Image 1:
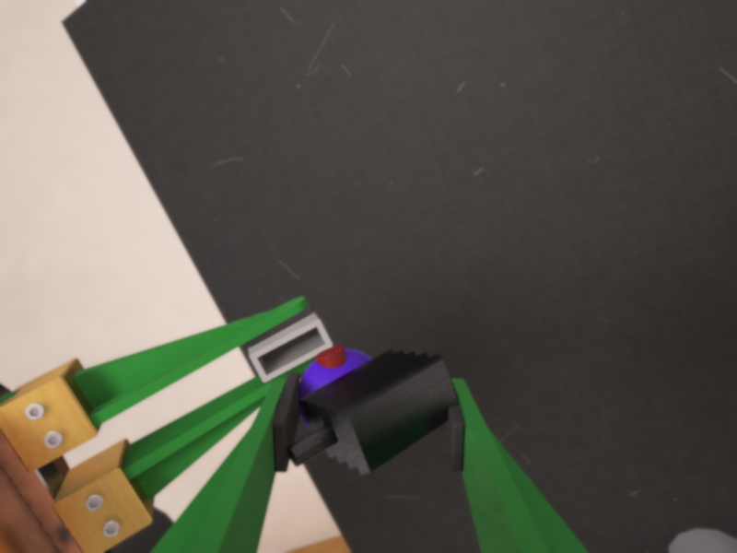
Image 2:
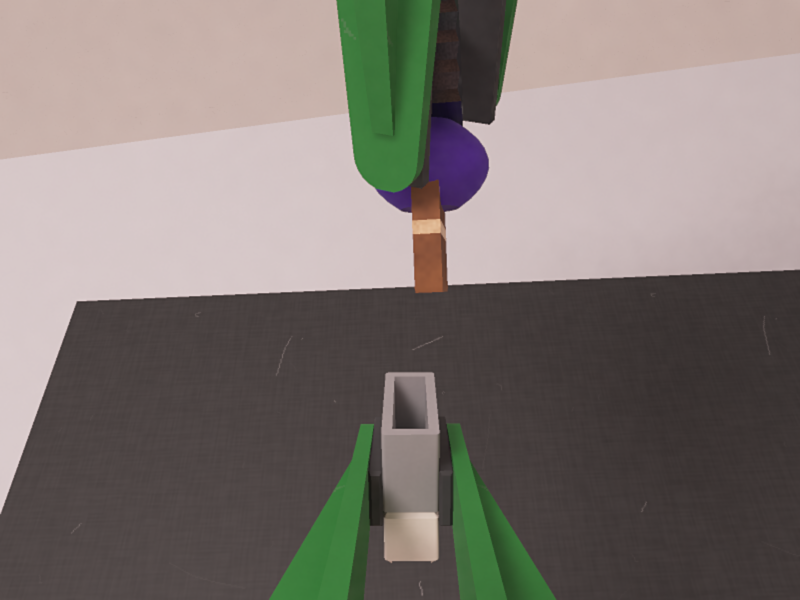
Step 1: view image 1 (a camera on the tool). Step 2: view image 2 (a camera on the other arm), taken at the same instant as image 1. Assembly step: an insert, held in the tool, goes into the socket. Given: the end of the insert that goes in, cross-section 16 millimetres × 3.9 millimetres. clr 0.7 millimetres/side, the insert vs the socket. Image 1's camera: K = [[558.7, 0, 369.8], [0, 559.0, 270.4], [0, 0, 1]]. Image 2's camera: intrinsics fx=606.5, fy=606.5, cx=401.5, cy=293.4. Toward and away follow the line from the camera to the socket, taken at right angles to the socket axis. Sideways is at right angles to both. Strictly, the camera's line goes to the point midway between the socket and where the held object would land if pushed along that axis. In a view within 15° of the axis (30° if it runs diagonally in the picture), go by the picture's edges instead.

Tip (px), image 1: (306, 383)
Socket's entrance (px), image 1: (291, 350)
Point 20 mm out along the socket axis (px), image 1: (300, 372)
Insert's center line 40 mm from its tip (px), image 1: (397, 410)
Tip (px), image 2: (432, 292)
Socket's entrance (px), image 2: (410, 400)
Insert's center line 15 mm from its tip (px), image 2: (429, 194)
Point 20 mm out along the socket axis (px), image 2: (408, 283)
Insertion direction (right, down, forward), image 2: [0.01, 0.95, 0.32]
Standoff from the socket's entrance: 18.6 mm
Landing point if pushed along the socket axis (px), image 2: (432, 400)
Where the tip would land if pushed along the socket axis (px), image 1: (297, 362)

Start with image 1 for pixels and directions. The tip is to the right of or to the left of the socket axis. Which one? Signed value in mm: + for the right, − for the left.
0.3

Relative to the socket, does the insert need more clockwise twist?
No.

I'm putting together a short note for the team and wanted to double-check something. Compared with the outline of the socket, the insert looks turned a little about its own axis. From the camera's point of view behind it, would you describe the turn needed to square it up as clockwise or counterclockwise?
Counterclockwise

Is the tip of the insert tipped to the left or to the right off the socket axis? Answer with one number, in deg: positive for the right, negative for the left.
-18

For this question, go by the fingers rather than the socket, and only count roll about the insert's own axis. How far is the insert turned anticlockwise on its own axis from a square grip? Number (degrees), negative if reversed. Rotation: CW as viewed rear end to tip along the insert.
23

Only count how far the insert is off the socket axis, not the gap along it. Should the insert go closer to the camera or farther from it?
Closer

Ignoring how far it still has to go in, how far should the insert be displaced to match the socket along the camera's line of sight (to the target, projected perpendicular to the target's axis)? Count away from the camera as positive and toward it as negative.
-3.6 mm

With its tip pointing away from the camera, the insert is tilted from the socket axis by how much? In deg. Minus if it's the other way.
3

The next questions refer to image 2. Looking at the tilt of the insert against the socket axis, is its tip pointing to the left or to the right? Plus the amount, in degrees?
Right, 2 degrees
